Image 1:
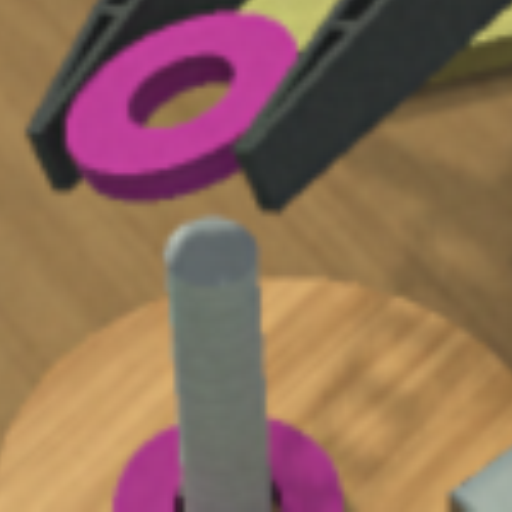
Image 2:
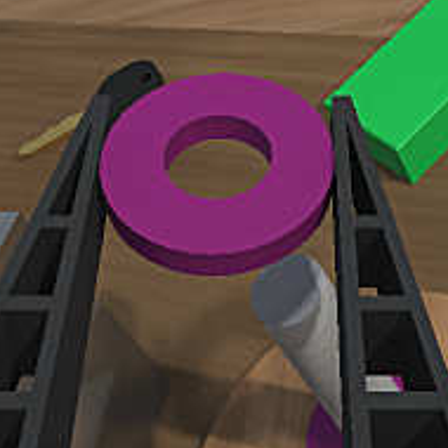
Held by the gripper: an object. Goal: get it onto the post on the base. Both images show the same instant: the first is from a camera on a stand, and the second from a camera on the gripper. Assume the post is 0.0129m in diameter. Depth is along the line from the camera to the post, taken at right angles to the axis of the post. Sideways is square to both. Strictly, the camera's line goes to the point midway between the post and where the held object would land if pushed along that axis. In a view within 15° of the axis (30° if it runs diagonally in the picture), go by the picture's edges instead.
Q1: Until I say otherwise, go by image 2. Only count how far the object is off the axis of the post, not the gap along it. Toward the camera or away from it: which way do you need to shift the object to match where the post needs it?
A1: Toward

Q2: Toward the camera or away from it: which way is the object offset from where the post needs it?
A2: Away

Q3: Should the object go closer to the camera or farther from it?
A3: Closer

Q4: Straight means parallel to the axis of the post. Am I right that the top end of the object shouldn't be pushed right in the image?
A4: Yes

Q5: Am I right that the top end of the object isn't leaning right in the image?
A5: No

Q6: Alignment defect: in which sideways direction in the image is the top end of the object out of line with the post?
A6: Right
